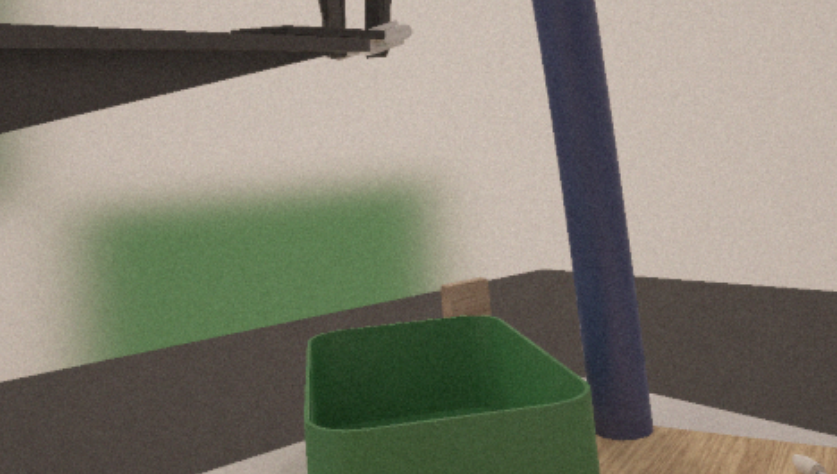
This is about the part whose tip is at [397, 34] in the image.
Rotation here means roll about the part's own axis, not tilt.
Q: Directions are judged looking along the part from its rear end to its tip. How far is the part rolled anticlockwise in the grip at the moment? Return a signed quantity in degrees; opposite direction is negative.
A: -17
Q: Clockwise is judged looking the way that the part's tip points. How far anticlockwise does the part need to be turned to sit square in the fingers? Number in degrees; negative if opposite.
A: 17
